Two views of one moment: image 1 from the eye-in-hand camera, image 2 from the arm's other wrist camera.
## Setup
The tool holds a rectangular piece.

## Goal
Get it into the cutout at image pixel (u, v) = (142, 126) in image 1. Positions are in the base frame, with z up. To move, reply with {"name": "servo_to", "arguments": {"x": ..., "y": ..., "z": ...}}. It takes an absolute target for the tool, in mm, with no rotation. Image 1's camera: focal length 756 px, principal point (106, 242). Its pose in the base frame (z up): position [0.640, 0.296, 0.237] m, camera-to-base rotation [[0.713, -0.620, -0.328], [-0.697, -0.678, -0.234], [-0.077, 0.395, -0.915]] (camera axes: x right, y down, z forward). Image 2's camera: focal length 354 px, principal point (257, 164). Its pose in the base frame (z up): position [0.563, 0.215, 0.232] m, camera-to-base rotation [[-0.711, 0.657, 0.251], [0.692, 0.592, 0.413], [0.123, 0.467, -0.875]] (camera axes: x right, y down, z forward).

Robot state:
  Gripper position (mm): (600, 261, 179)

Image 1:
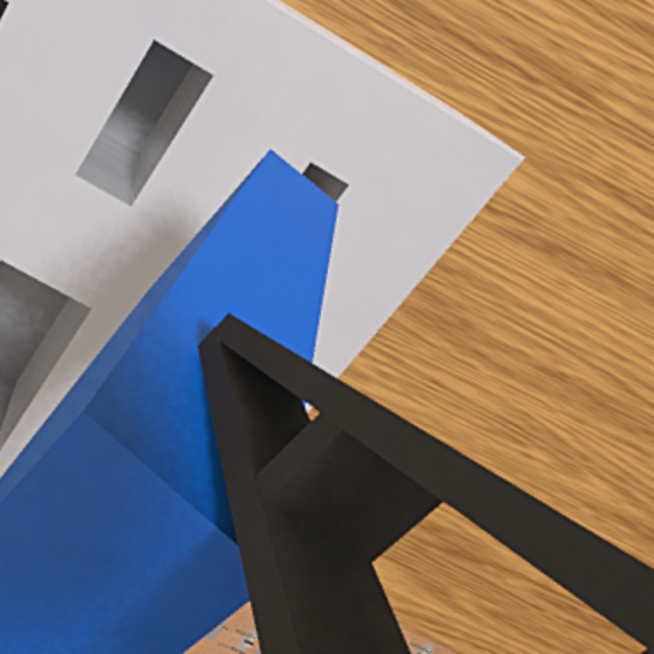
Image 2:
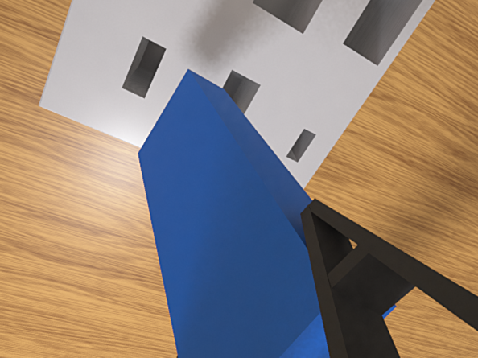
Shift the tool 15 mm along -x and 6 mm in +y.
{"name": "servo_to", "arguments": {"x": 585, "y": 267, "z": 179}}
